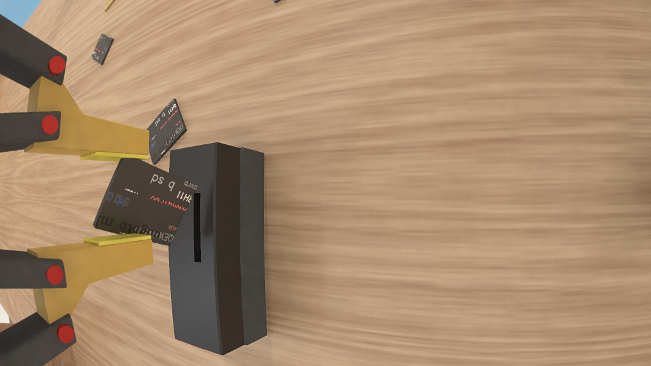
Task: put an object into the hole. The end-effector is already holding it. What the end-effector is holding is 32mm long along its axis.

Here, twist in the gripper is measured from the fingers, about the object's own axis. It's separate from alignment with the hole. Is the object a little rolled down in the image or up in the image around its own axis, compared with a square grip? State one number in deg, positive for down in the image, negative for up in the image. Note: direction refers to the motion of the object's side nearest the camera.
24
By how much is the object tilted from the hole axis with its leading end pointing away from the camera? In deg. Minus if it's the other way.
2
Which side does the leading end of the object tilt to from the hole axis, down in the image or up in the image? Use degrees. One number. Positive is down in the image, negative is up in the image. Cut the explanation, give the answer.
12
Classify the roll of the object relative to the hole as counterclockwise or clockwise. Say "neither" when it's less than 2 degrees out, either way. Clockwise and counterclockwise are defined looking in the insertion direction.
Clockwise
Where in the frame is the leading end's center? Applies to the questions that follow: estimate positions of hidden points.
(182, 215)
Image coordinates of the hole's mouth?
(196, 227)
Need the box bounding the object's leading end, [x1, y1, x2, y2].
[167, 184, 198, 246]
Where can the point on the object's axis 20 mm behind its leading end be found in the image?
(138, 200)
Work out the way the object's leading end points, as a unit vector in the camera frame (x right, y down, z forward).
[0.37, 0.29, 0.88]
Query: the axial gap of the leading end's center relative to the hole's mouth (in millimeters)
7
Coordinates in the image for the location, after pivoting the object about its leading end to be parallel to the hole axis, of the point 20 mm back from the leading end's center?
(136, 214)
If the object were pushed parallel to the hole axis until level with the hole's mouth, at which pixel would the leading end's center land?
(196, 215)
